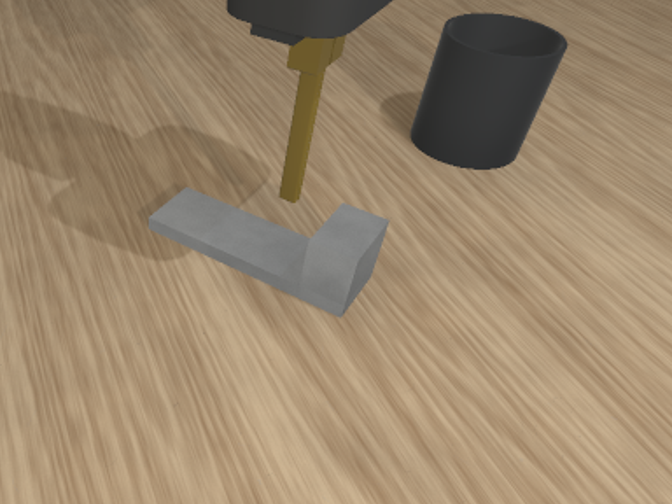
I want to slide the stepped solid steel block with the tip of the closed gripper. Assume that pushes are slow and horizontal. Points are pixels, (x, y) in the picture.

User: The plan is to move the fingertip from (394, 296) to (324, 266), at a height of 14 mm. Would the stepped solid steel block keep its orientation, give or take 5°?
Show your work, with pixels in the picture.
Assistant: In the picture, it goes mostly left.
The center of mass is at (290, 249).
The push's line passes through the center of mass.
Pushing left, through the center of mass, slides it with almost no turn.
Answer: Yes.
